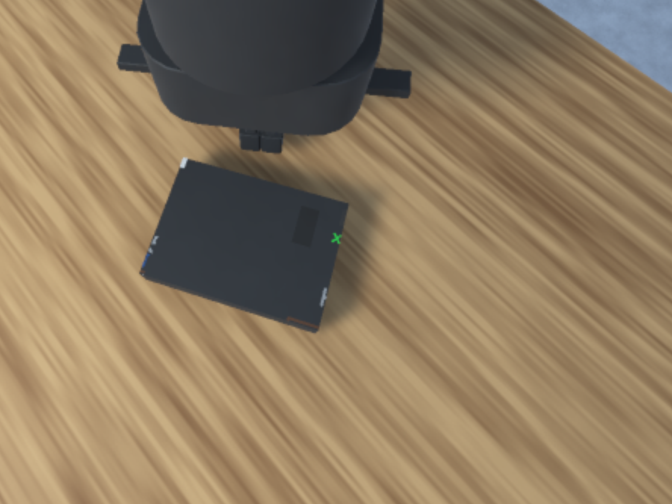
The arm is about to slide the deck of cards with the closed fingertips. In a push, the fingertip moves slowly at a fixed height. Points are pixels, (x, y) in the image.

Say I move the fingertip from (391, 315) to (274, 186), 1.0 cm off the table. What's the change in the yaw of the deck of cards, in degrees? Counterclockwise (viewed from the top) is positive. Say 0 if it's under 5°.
39
